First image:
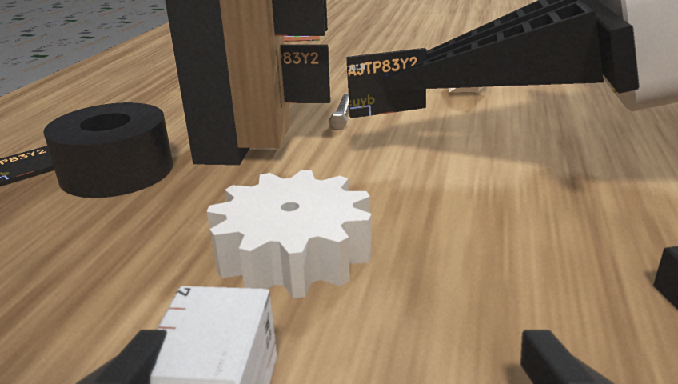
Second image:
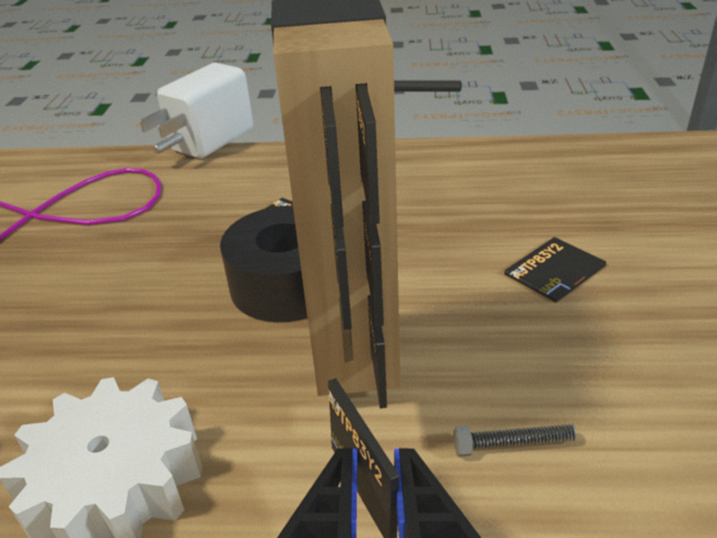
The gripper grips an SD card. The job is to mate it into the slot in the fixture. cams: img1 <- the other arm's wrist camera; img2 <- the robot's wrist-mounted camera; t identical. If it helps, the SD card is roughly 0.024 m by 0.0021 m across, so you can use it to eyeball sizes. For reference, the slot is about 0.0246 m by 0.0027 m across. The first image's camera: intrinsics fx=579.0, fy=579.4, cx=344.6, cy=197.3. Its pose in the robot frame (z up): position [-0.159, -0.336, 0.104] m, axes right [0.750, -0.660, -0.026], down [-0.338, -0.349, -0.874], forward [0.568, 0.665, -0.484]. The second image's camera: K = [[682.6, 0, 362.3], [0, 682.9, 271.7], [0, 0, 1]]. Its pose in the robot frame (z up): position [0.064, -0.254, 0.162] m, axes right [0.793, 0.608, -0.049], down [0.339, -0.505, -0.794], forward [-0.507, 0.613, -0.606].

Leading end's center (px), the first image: (348, 88)
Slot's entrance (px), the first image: (279, 80)
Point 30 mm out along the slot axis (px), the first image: (353, 80)
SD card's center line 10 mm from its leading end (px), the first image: (373, 85)
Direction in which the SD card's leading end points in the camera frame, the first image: [-0.96, 0.16, -0.21]
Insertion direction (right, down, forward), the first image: [-0.99, -0.02, 0.10]
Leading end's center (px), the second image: (333, 413)
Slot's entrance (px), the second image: (346, 331)
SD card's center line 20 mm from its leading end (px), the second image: (369, 472)
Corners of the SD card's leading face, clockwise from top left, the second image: (327, 380), (335, 377), (338, 444), (331, 447)
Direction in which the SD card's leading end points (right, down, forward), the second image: [-0.44, -0.51, 0.74]
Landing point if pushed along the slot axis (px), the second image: (327, 336)
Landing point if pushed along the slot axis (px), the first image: (276, 87)
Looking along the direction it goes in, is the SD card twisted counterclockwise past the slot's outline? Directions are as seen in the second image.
No.
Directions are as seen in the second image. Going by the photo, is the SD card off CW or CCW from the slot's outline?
It's off 3° CW.
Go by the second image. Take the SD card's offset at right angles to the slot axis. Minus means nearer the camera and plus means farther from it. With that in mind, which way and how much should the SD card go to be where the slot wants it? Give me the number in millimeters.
-1.3 mm
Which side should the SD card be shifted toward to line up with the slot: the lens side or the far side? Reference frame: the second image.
the lens side
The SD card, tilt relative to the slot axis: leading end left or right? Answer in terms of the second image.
Left
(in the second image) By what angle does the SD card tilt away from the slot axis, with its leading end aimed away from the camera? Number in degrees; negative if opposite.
1
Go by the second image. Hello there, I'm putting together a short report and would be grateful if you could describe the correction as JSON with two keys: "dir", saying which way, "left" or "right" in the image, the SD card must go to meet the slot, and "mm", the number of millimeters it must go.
{"dir": "right", "mm": 5.5}
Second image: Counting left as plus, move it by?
-5.5 mm
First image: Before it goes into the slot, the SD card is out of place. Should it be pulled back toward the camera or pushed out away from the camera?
Pushed out
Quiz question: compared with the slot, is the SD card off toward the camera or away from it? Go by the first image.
Toward it
